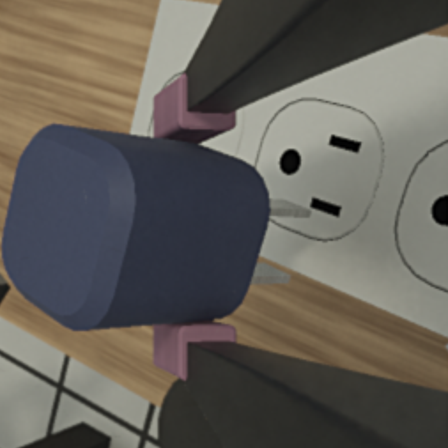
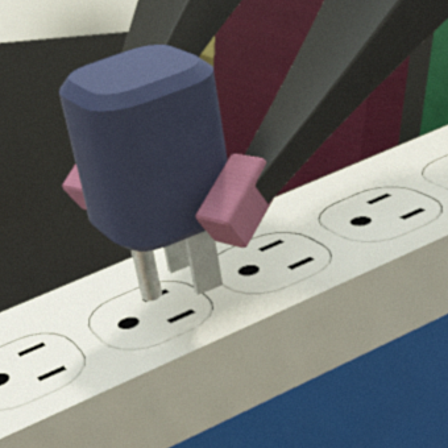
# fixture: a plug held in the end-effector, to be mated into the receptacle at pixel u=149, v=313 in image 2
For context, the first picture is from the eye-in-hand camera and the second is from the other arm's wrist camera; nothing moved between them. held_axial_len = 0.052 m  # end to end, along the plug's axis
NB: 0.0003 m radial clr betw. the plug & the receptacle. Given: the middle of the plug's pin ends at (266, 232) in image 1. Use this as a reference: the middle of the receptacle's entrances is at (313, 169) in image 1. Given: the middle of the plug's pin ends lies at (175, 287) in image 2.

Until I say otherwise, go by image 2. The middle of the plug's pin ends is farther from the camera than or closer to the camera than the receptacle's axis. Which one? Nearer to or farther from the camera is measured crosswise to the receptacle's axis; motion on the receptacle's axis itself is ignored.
Closer
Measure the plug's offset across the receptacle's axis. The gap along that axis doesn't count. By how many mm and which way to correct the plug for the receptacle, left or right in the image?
7.0 mm left
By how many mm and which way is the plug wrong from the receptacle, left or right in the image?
7.0 mm right
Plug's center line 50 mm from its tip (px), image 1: (59, 225)
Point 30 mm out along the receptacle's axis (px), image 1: (214, 156)
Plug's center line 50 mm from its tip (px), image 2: (133, 76)
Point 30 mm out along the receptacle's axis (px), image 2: (126, 203)
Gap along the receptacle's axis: 12.3 mm
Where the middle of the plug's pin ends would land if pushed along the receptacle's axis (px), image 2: (183, 332)
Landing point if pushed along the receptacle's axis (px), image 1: (304, 233)
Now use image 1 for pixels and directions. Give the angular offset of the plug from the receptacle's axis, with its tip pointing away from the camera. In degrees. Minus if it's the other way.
0
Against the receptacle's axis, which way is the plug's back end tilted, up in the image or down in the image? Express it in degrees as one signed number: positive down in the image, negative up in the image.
0
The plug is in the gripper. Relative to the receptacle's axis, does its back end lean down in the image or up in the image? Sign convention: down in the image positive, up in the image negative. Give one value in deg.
0
